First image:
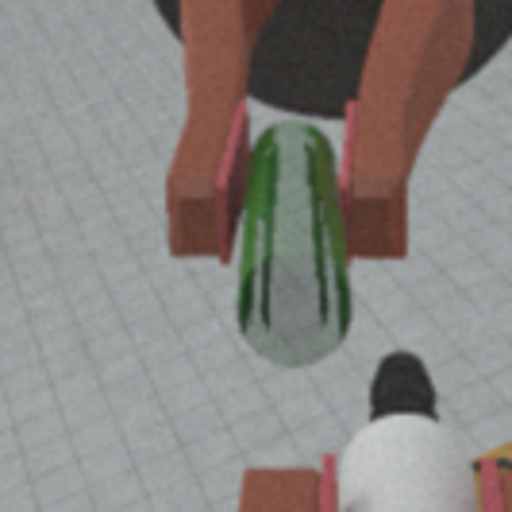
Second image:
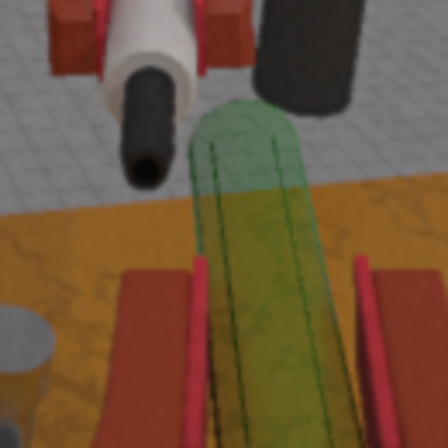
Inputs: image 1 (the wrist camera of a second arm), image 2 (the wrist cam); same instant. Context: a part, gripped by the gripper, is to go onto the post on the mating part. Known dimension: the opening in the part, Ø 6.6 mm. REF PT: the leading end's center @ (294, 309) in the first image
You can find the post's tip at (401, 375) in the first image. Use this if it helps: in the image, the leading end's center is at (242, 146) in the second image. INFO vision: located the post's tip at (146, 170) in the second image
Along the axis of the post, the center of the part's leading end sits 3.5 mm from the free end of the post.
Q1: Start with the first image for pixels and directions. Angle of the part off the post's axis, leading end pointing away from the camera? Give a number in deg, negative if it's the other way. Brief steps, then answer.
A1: Leading end at (294, 309)
30 mm back along its center line: (293, 203)
If it were straight, that would be at (306, 180)
The difference has a component of 23.4 px away from the camera
At about 8.32 px/mm, that's 23.4 / 8.32 = 2.8 mm
Its tail end leans asin(2.8 / 30) = 5° that way, so its leading end points towards the camera
So: -5

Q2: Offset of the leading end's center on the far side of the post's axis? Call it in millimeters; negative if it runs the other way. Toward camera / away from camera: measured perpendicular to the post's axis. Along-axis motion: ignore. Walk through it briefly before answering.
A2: The first image: leading end at (294, 309), post at (401, 375)
The second image: leading end at (242, 146), post at (146, 170)
Let g be the gap along the axis, d the offset away from the first image's camera, and s the offset to the right in the first image
s ≈ -10.4 mm
In the first image it looks 5.9 mm out along the axis: 0.49 g - 0.87 d - 0.06 s = 5.9
In the second image it looks -2.5 mm out along the axis: 0.55 g + 0.83 d + 0.1 s = -2.5
Solving: g = 3.5 mm, d = -4.1 mm
So: -4.1

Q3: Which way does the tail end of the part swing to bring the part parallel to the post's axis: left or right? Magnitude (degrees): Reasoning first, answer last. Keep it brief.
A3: Leading end at (294, 309)
30 mm back along its center line: (293, 203)
If it were straight, that would be at (306, 180)
The difference has a component of 13.2 px left
At about 8.46 px/mm, that's 13.2 / 8.46 = 1.6 mm
Its tail end leans asin(1.6 / 30) = 3° that way, so its leading end points right
So: Right, 3 degrees

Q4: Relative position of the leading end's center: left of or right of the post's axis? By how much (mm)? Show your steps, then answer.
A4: Leading end at (294, 309), post at (401, 375)
Gap along the axis ≈ 3.5 mm
Pushed straight on, it lands at (292, 328)
Its miss has a component of 109.9 px left
Scale that way ≈ 10.59 px/mm
Offset = 109.9 / 10.59 = 10.4 mm
So: Left, 10.4 mm
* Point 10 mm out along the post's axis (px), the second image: (143, 233)
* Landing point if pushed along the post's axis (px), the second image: (241, 126)

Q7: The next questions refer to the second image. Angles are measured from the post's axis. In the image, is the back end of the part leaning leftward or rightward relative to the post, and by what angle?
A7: Rightward, 3°

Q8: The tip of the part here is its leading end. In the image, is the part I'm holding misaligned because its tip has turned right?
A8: No
